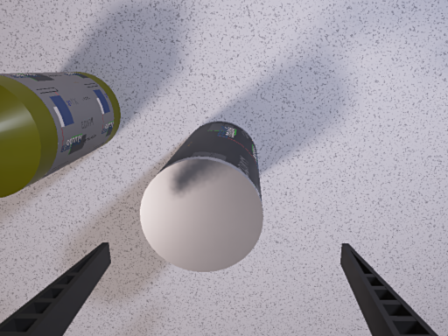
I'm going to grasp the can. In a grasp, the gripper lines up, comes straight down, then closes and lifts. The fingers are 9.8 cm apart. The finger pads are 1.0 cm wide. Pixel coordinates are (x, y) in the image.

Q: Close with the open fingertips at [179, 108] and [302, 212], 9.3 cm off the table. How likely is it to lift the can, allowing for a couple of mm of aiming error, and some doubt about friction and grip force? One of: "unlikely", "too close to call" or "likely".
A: unlikely
